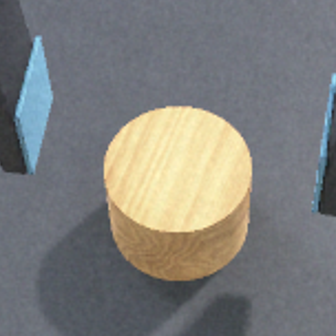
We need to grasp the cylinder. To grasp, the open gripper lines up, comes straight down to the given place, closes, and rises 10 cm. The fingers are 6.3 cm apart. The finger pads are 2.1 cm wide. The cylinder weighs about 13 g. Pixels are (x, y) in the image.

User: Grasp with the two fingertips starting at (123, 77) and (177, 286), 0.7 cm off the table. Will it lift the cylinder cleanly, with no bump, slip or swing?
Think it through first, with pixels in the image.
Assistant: Way in: clear.
The fingers overlap it by 1.6 cm from their tips.
Width at the pads: 3.4 cm
Once gripped, the pads press on it head-on.
Weight: about 13 g
Center of mass: (178, 195), 0.6 cm horizontally from the middle of where it's gripped
The pads can hold that.
Answer: Yes
